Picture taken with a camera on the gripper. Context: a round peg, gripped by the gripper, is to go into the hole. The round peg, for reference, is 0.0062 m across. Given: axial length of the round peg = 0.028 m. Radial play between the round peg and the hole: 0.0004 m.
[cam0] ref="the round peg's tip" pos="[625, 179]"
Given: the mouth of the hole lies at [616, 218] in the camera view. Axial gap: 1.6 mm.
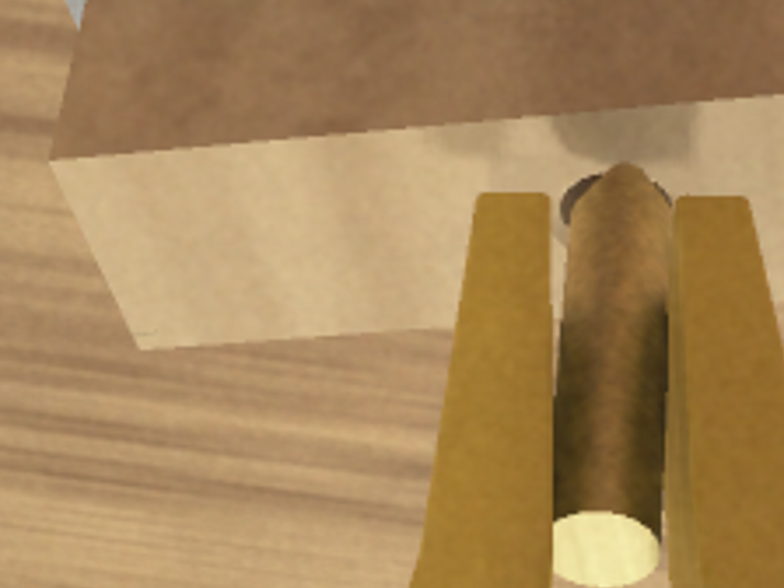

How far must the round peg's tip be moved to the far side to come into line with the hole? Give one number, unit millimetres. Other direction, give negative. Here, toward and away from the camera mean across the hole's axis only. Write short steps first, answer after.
Tip at [625, 179], hole at [616, 218]
Gap along the axis ≈ 1.6 mm
Pushed straight in, it lands at [625, 160]
Its miss has a component of 58.8 px to the near side
Scale that way ≈ 10.91 px/mm
Offset = 58.8 / 10.91 = 5.4 mm
So: +5.4
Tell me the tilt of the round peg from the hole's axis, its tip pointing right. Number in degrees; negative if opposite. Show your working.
Tip at [625, 179]
20 mm back along its center line: [608, 429]
If it were straight, that would be at [620, 451]
The difference has a component of 12.5 px left
At about 18.47 px/mm, that's 12.5 / 18.47 = 0.7 mm
Its tail end leans asin(0.7 / 20) = 2° that way, so its tip points right
So: +2
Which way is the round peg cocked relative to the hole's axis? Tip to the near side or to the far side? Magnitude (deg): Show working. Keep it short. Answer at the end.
Tip at [625, 179]
20 mm back along its center line: [608, 429]
If it were straight, that would be at [620, 451]
The difference has a component of 20.2 px to the near side
At about 10.78 px/mm, that's 20.2 / 10.78 = 1.9 mm
Its tail end leans asin(1.9 / 20) = 5° that way, so its tip points to the far side
So: 5° to the far side
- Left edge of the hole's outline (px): [559, 217]
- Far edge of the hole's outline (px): [615, 255]
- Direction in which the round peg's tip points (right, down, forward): [0.08, -0.71, 0.70]
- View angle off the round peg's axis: 42°
